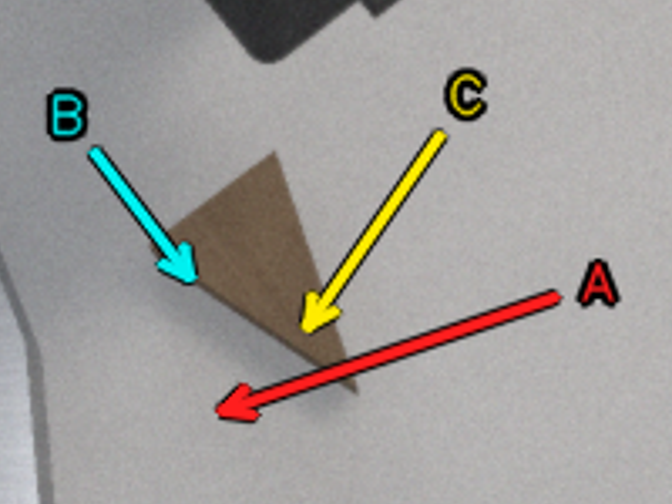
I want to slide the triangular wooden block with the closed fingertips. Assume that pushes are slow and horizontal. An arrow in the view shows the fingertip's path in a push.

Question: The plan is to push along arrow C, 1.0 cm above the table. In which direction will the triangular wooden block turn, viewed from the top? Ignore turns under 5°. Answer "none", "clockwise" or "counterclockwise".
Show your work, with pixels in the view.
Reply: The push goes from (439, 135) to (308, 325).
In the view, it goes mostly down.
The center of mass is at (262, 267).
The push's line passes right of the center of mass.
Pushing down, right of the center of mass, turns it clockwise.
Answer: clockwise
